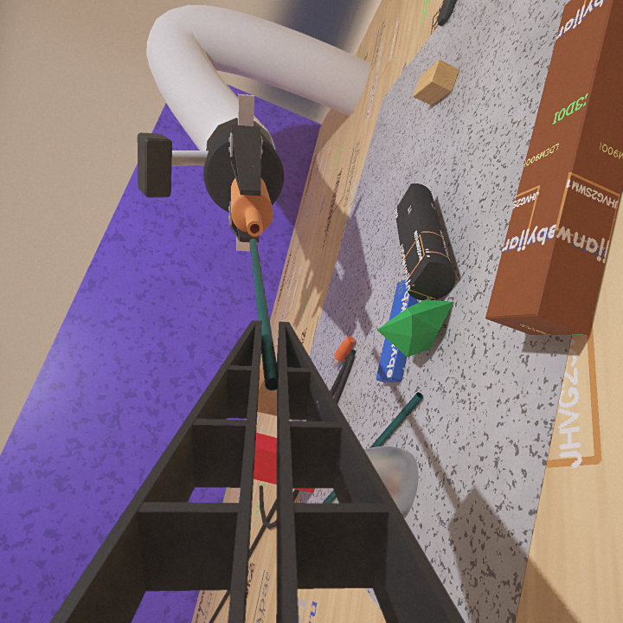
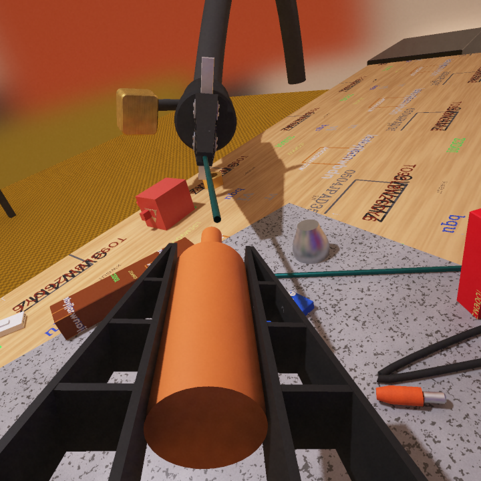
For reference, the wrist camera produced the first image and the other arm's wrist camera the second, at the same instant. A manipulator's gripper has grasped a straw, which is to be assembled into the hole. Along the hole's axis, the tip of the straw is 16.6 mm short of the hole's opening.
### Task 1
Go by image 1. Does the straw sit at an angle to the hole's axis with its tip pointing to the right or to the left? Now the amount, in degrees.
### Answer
0 degrees
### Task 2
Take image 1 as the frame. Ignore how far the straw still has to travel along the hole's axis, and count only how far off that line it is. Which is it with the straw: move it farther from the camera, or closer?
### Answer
Move it closer to the camera, 2.4 mm.
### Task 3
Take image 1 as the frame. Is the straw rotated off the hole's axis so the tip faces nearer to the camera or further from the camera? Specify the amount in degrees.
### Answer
further, 5 degrees
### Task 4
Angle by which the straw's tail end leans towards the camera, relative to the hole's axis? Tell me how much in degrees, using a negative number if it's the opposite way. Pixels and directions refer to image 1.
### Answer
5
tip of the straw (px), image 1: (253, 242)
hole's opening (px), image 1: (254, 228)
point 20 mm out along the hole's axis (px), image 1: (256, 239)
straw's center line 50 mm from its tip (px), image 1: (256, 268)
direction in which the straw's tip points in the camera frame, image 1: [-0.15, -0.38, 0.91]
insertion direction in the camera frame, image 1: [-0.15, -0.45, 0.88]
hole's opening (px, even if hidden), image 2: (211, 235)
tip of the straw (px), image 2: (217, 219)
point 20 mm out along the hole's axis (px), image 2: (212, 219)
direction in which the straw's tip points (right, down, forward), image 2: [0.14, 0.45, -0.88]
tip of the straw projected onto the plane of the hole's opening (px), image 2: (217, 232)
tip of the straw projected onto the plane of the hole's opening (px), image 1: (251, 233)
